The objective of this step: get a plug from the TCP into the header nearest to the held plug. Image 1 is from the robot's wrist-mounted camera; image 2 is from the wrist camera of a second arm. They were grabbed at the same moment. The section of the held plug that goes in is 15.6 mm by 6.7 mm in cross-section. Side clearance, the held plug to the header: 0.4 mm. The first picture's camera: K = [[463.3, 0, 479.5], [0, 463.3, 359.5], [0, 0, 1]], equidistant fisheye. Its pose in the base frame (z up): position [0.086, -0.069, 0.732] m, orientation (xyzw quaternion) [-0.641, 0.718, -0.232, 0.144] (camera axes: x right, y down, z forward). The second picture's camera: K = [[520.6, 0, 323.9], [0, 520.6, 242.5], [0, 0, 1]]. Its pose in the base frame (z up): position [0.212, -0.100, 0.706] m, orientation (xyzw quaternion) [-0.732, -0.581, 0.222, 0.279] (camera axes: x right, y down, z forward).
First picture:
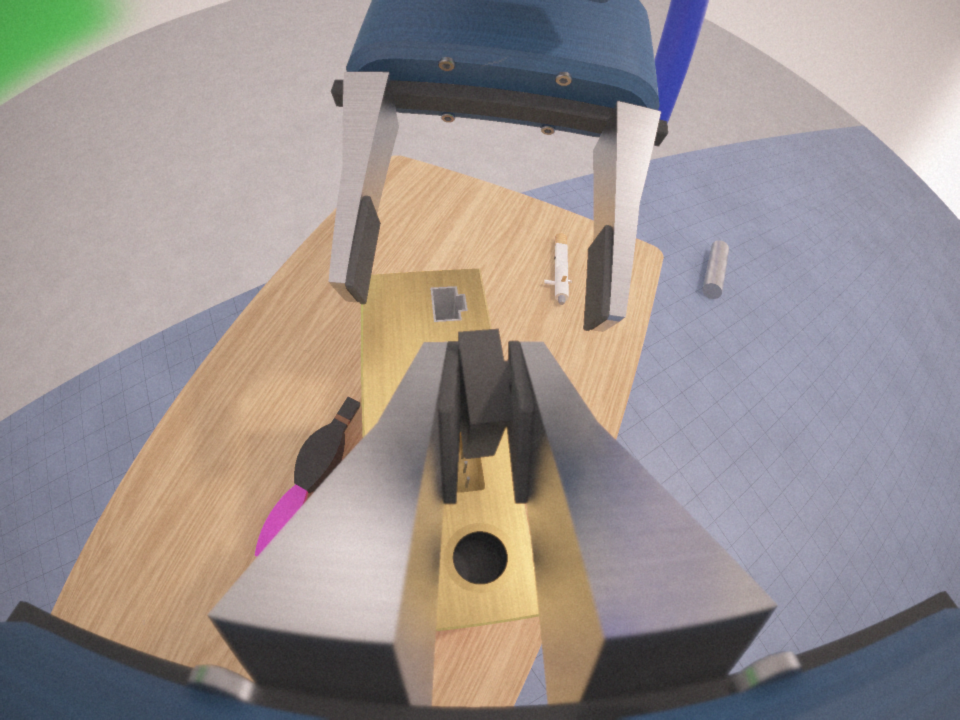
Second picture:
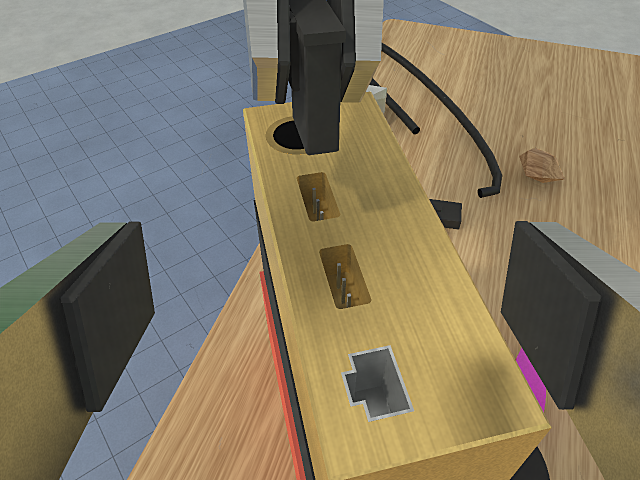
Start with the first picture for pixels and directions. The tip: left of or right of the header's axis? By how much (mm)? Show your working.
Tip at (475, 423), header at (466, 460)
Gap along the axis ≈ 19.5 mm
Pushed straight in, it lands at (468, 453)
Its miss has a component of 0.9 px right
Scale that way ≈ 3.96 px/mm
Offset = 0.9 / 3.96 = 0.2 mm
=> 0.2 mm right

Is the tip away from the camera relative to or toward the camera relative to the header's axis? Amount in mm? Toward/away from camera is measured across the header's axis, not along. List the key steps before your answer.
The first picture: tip at (475, 423), header at (466, 460)
The second picture: tip at (314, 133), header at (317, 195)
Let g be the gap along the axis, d the offset away from the first picture's camera, and s the offset to the right in the first picture
s ≈ 0.2 mm
In the first picture it looks 8.2 mm out along the axis: 0.33 g + 0.94 d = 8.2
In the second picture it looks 13.0 mm out along the axis: 0.73 g - 0.68 d + 0.07 s = 13.0
Solving: g = 19.5 mm, d = 1.9 mm
=> 1.9 mm away

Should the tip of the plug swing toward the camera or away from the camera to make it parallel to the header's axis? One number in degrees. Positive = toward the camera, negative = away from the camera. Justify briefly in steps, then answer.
If it were straight, the plug would be seen about 24° from end-on
It's seen about 20° from end-on
Its rear end leans 24 - 20 = 4° toward the camera, so its tip points away from the camera
=> 4

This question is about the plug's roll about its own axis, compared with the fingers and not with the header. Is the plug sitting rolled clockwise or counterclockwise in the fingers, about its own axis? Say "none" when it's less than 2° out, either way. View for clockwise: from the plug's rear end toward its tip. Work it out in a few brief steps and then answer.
Across its tip, its midline runs from (459, 424) to (490, 421)
Square in the fingers, that would run from (459, 423) to (490, 423)
So it's rolled about 8° counterclockwise
=> counterclockwise

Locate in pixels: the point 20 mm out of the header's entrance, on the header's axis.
(472, 430)

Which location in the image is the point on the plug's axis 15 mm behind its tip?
(480, 396)

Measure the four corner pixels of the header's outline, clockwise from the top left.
(448, 432), (476, 429), (485, 489), (455, 493)

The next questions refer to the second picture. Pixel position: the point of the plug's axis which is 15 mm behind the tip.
(314, 65)

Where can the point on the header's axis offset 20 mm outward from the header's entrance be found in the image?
(316, 126)

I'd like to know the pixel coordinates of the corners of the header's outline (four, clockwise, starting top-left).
(295, 176), (324, 171), (341, 216), (309, 222)

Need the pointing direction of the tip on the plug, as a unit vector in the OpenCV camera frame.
[-0.01, 0.71, 0.70]

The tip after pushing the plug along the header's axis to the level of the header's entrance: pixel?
(315, 201)

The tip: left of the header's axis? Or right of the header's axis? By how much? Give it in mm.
0.4 mm left
